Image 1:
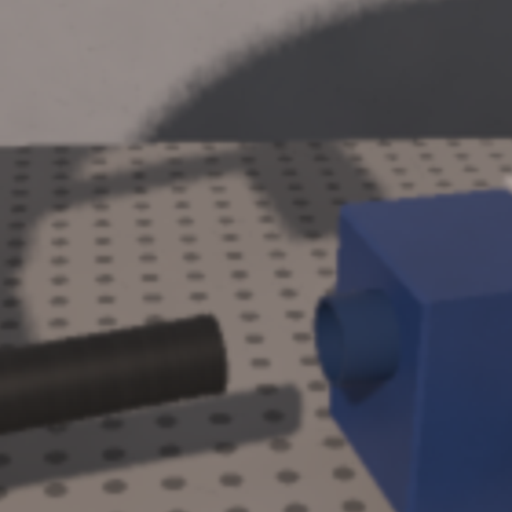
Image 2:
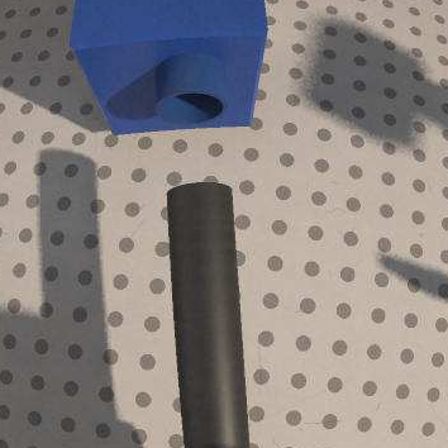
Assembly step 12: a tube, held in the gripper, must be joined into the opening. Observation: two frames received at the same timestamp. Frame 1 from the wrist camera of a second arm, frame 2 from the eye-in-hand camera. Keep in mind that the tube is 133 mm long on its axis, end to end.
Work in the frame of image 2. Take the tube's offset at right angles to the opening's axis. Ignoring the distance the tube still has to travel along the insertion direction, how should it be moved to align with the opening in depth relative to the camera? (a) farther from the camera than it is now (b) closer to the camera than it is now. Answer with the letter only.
a
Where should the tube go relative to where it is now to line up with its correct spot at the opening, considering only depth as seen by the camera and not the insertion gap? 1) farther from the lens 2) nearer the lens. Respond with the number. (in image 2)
1
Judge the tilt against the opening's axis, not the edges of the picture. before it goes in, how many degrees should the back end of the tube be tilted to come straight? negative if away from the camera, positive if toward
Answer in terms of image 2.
+2.3°
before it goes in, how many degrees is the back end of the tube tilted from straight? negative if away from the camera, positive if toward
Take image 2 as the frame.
-2.3°
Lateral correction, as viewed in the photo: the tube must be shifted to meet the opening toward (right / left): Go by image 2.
Left
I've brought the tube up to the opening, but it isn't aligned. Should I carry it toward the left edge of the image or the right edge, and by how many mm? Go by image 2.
The left edge, 1.1 mm
